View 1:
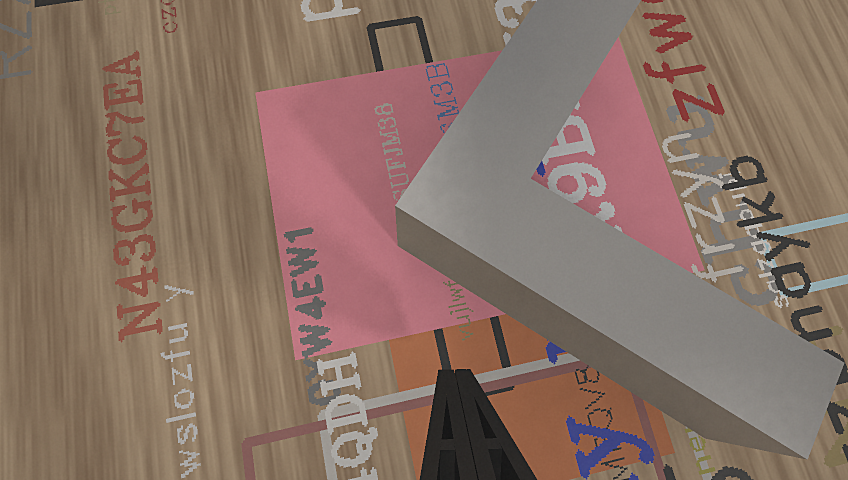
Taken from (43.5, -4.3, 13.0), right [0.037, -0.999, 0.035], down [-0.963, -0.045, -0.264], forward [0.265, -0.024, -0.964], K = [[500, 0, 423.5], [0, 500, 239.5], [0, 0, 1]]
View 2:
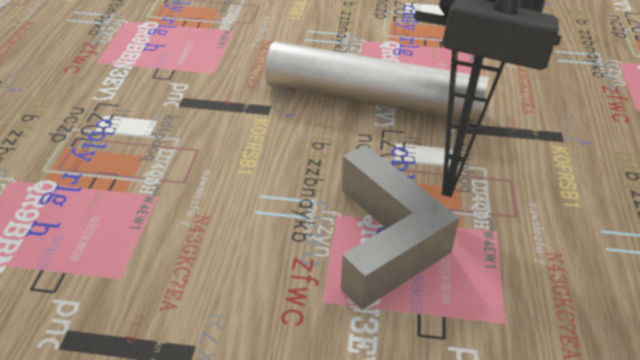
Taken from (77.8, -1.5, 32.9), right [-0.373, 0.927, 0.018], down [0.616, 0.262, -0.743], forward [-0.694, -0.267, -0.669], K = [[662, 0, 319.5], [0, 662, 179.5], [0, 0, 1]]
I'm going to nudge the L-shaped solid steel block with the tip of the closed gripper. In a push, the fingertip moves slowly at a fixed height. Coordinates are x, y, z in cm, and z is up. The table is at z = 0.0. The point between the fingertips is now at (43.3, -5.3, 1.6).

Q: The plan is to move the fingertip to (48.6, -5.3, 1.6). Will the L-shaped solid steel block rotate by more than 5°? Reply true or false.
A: true

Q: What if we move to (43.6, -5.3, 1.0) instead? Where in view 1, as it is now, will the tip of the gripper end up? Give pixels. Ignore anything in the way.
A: (452, 373)
